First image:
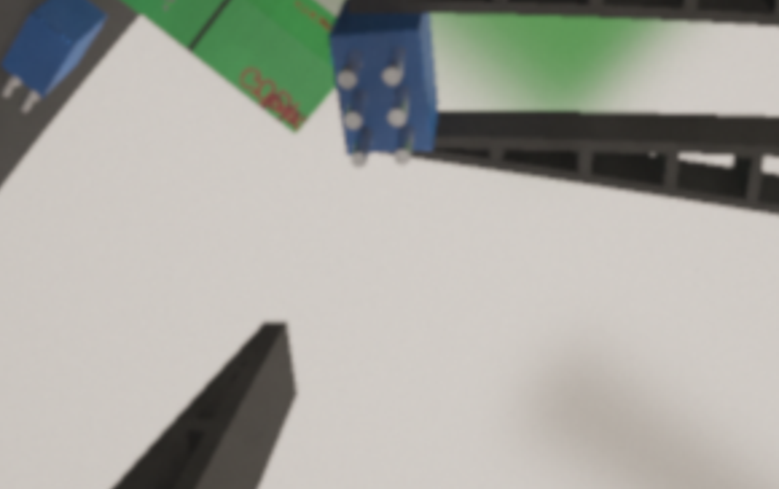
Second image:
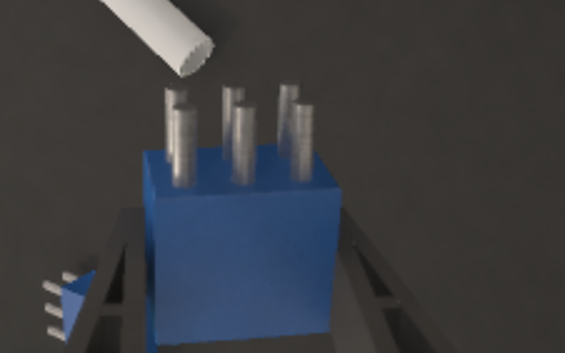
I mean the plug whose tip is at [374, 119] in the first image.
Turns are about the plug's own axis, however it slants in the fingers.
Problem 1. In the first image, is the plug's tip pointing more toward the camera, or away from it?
toward

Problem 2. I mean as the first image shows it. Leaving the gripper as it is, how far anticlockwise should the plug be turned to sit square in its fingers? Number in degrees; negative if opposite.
-5

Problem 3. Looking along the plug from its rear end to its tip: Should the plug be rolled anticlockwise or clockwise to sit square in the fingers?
anticlockwise

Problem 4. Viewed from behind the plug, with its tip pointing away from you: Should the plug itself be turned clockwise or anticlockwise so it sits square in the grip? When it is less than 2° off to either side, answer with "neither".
anticlockwise
